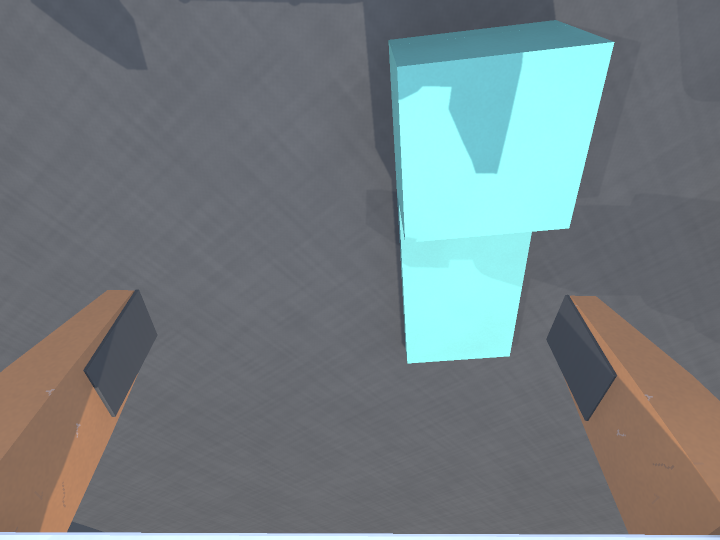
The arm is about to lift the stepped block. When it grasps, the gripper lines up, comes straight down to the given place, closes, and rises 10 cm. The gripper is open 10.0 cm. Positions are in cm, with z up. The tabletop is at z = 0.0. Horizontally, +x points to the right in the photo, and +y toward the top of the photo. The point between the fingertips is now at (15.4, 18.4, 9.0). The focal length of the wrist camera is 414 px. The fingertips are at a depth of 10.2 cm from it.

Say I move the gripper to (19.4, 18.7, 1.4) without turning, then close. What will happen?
It's held firmly, and lifts cleanly.
